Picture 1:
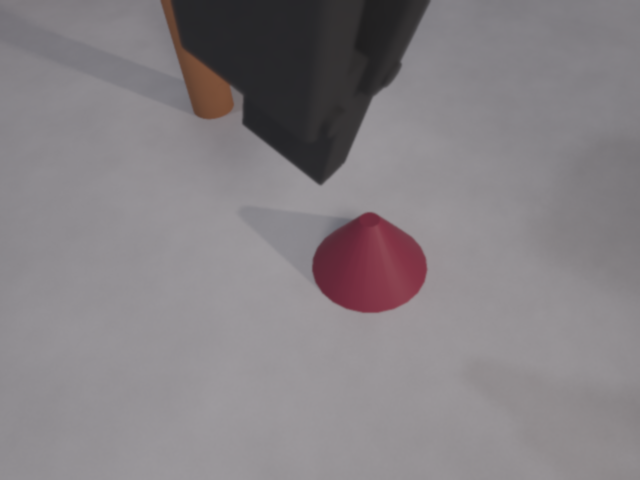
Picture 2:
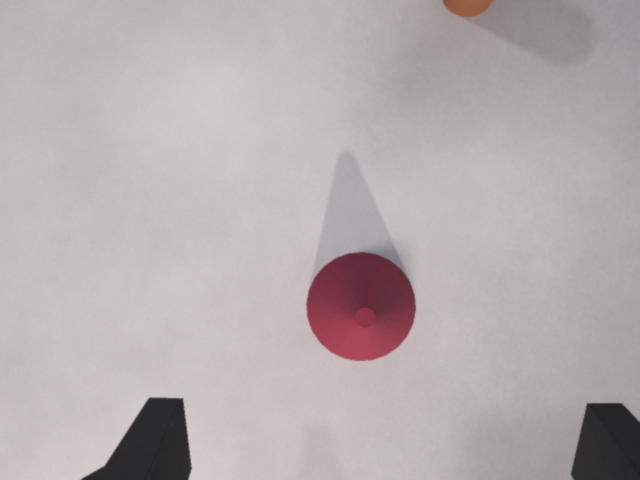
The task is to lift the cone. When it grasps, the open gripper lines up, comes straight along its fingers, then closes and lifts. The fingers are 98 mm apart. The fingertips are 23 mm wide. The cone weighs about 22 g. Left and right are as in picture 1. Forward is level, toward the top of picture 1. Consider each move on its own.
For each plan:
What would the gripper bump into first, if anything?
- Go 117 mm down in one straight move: The table
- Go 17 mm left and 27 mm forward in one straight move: Nothing
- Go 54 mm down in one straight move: Nothing
